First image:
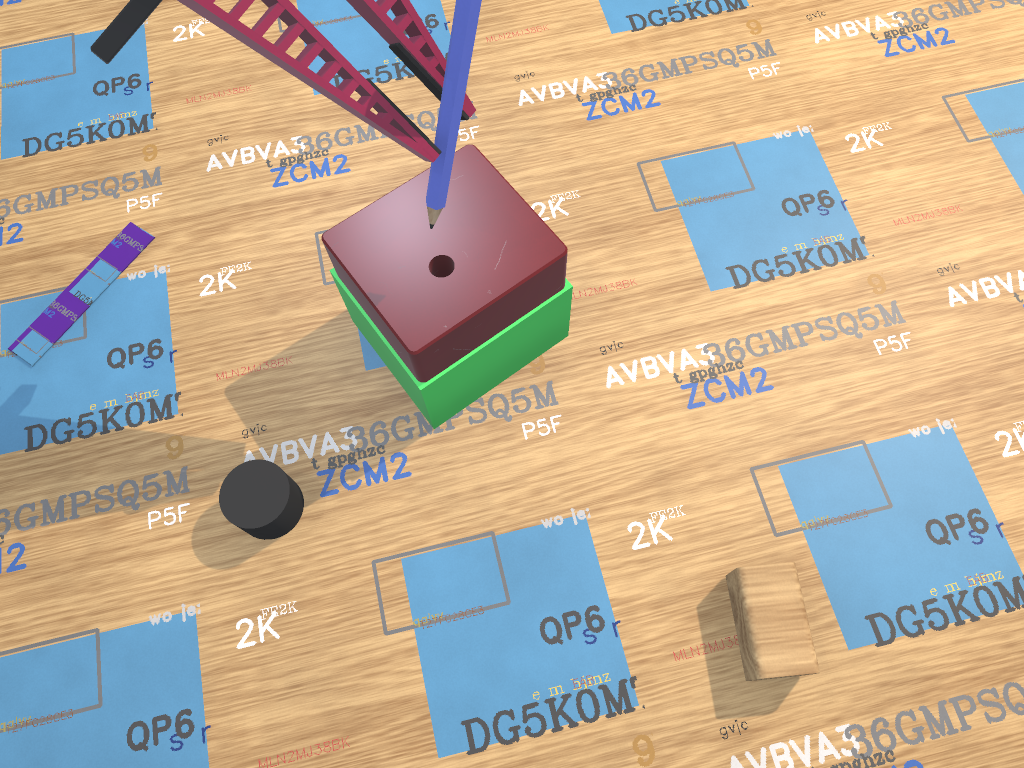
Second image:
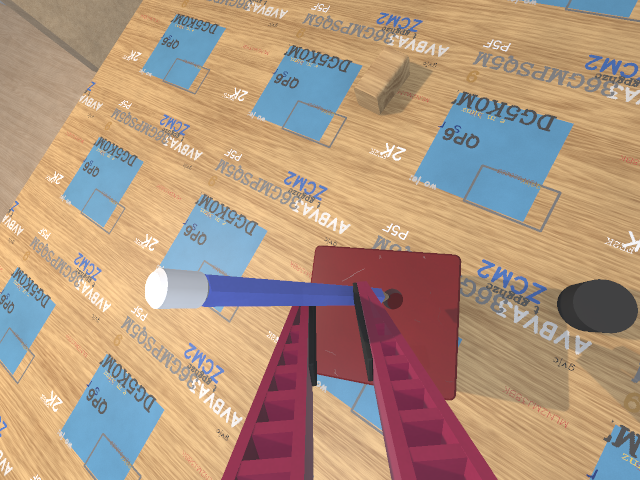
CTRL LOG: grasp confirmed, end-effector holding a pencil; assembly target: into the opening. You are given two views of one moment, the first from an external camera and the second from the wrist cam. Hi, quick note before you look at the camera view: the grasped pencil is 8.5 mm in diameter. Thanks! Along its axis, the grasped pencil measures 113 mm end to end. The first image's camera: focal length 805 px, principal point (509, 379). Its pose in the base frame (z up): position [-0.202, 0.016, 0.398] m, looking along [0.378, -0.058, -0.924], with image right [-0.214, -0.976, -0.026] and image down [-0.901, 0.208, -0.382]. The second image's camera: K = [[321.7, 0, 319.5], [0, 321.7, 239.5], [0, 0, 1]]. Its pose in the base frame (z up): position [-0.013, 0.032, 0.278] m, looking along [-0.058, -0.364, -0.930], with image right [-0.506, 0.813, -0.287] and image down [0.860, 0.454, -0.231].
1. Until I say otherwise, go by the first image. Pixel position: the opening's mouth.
(441, 266)
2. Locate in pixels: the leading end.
(431, 228)
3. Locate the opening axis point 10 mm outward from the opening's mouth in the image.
(439, 254)
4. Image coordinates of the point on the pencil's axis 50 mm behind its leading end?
(448, 124)
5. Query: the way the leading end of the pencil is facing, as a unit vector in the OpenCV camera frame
[-0.20, 0.61, 0.77]
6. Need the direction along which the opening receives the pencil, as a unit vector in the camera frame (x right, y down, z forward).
[0.03, 0.38, 0.92]
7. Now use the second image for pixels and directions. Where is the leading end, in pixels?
(389, 296)
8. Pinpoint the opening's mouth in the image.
(392, 298)
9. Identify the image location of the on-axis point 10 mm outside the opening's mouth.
(391, 297)
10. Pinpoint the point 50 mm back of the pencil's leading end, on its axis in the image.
(329, 294)
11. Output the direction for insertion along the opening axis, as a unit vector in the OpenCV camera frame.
[0.29, 0.23, 0.93]
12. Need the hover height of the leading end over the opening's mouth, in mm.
30 mm
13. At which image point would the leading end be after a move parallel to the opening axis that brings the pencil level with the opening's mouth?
(394, 300)
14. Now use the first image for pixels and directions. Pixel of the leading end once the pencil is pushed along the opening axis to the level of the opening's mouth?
(439, 266)
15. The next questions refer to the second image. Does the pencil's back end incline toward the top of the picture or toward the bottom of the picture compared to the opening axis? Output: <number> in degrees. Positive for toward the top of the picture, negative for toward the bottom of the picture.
-2
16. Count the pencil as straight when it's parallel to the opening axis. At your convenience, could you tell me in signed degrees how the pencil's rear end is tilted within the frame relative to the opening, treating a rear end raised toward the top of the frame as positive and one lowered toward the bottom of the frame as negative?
-2°
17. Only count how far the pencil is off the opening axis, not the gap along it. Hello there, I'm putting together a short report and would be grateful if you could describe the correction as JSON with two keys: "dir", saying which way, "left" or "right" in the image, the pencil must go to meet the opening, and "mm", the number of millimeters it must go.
{"dir": "left", "mm": 1}
